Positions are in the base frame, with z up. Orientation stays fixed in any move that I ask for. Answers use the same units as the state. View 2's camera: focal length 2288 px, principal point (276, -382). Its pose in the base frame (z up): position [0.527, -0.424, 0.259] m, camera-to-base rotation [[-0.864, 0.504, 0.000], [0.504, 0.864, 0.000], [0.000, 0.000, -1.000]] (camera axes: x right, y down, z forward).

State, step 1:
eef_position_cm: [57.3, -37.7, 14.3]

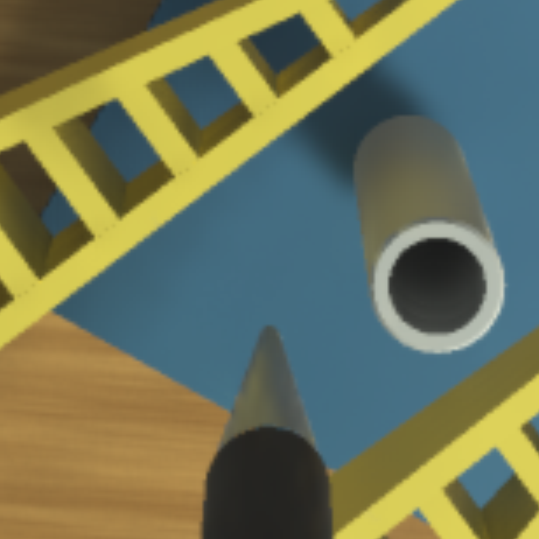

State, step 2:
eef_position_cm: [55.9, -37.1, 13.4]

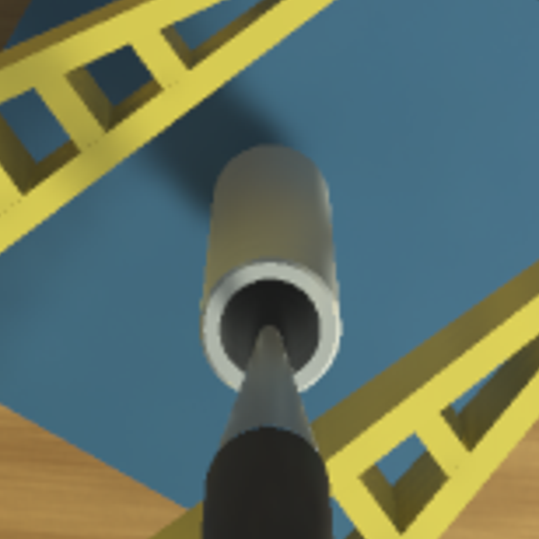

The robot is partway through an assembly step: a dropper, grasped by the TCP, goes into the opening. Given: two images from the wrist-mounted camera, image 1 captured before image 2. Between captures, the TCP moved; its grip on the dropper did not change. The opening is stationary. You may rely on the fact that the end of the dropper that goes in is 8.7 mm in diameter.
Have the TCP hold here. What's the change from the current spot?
[0.0, 0.0, 0.0]
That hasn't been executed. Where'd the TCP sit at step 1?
[57.3, -37.7, 14.3]
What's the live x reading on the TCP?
55.9
